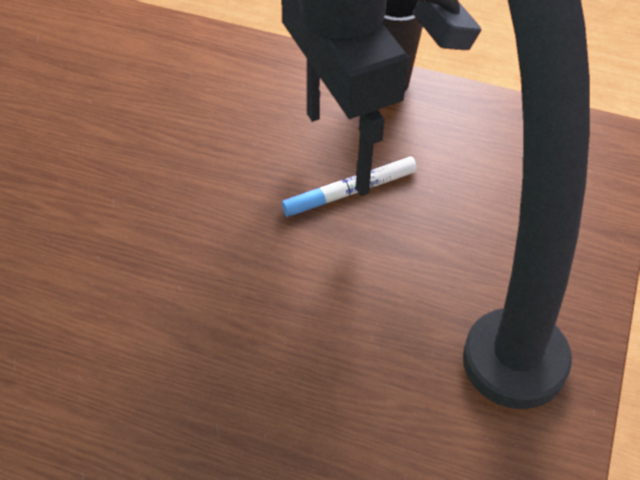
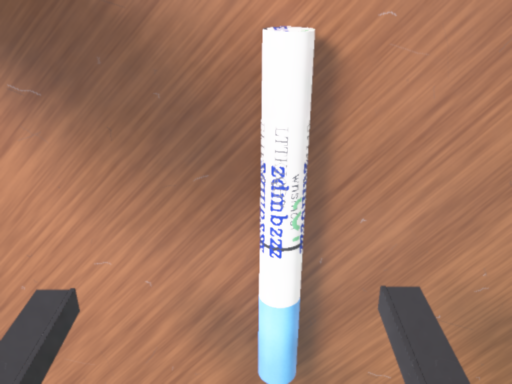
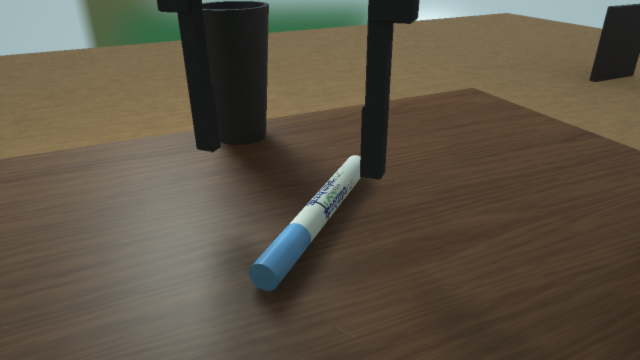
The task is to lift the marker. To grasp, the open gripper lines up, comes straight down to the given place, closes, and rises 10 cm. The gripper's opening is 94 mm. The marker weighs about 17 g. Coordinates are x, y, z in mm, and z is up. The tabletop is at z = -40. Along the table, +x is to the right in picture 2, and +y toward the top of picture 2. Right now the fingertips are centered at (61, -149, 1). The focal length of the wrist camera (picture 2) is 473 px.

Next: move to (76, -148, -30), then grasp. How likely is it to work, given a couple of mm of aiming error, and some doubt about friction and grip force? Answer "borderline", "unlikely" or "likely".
borderline
